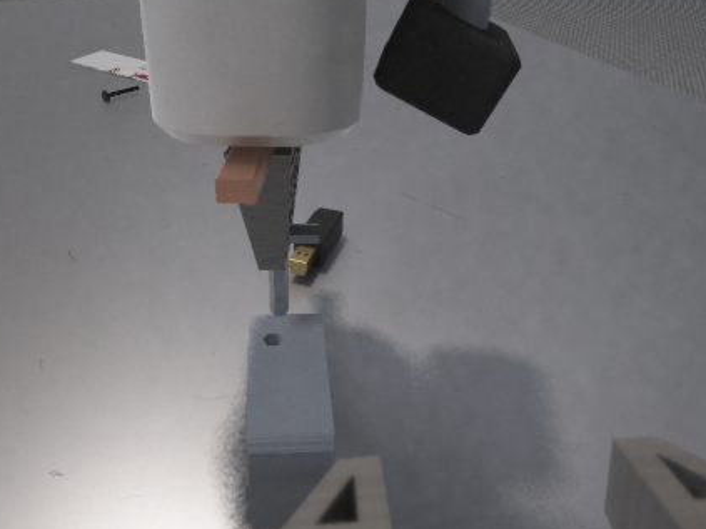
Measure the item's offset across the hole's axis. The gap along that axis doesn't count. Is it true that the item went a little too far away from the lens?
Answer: Yes

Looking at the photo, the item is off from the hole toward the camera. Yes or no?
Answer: No

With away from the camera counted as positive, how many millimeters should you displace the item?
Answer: -5 mm

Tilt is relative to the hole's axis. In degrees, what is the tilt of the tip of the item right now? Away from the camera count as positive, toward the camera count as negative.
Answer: +9°

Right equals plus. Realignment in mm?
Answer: -3 mm

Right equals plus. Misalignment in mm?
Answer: 3 mm

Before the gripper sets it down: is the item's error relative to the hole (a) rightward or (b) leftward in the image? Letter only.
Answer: a
